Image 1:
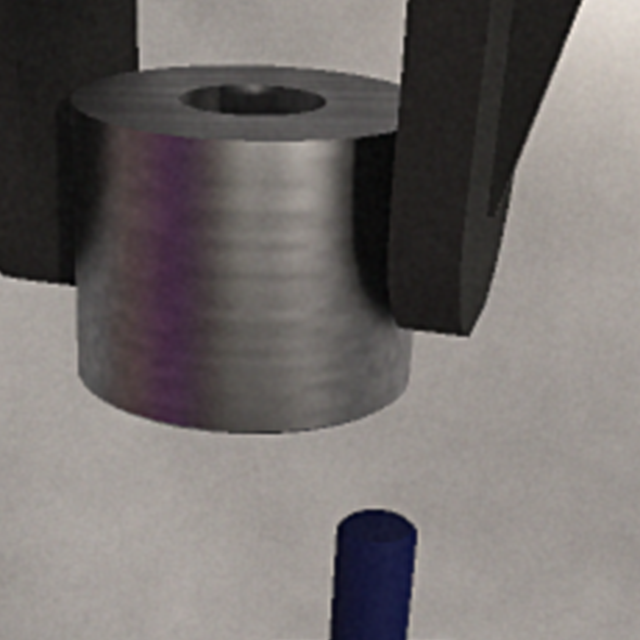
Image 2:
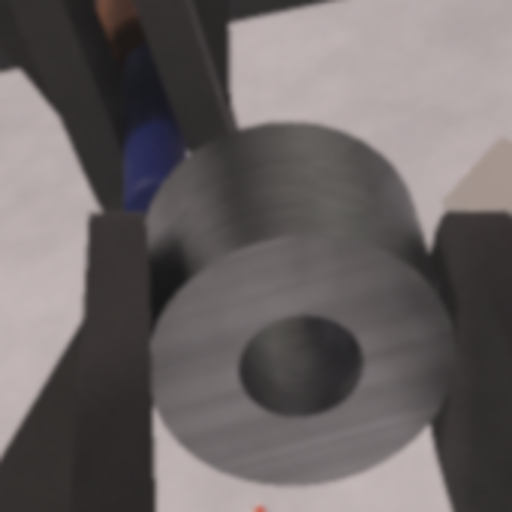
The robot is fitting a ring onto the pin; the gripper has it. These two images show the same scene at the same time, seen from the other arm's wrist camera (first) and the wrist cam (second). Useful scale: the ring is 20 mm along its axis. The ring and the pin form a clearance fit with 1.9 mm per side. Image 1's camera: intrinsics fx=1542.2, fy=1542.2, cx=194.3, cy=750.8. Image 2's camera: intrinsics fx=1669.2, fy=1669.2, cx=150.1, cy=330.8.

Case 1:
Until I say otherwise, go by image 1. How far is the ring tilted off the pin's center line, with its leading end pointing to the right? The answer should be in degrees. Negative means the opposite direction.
-1
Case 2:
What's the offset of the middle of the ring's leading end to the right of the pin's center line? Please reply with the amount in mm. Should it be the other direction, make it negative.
-11.3
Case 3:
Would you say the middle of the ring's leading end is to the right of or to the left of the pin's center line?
Left
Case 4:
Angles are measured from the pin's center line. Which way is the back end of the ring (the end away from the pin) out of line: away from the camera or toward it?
Away from the camera
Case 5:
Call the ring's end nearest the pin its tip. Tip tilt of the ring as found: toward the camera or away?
As found, the tip is tilted 4° toward the camera.
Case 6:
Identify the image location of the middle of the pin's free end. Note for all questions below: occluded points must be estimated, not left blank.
(377, 525)
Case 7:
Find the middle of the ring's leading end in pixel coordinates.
(243, 371)
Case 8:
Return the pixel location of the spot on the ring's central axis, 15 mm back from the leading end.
(250, 170)
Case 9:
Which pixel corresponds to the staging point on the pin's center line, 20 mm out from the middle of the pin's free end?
(397, 289)
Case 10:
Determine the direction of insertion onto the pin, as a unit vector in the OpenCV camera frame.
[0.00, 0.79, 0.61]
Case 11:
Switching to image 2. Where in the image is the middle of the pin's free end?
(158, 208)
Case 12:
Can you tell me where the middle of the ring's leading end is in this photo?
(280, 243)
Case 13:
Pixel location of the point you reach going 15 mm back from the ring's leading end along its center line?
(295, 334)
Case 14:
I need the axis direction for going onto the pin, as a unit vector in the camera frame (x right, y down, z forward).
[-0.02, -0.51, 0.86]
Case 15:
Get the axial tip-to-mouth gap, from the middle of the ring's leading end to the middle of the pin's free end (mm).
13.1 mm
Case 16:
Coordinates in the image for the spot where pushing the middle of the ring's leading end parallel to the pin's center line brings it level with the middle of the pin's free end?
(269, 182)
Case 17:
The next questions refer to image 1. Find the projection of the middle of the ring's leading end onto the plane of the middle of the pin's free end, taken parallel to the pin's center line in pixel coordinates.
(239, 520)
